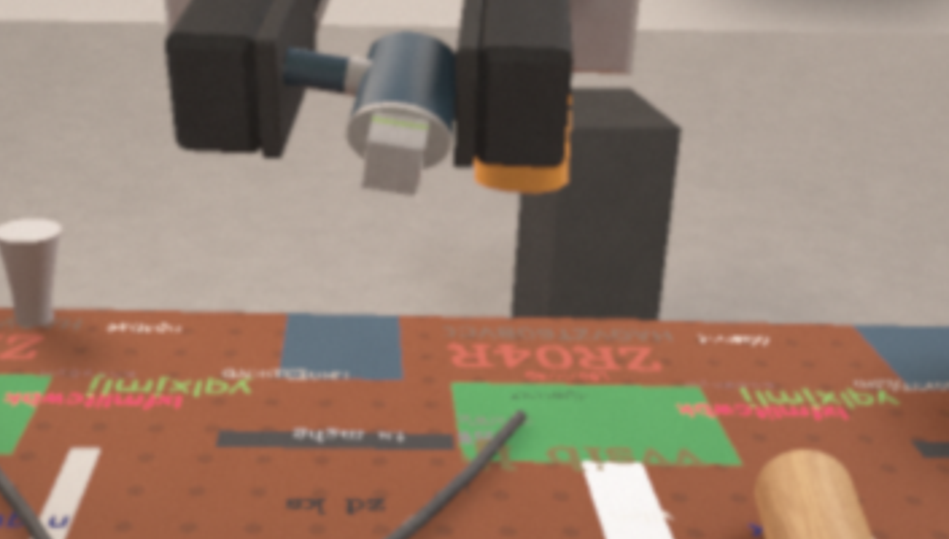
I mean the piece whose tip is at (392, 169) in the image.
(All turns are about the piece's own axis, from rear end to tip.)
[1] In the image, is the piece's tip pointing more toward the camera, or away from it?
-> toward

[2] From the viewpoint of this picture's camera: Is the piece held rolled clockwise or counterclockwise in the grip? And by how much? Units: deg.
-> clockwise, 7°

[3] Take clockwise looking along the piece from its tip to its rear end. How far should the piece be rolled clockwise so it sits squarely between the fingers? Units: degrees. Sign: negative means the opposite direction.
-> -7
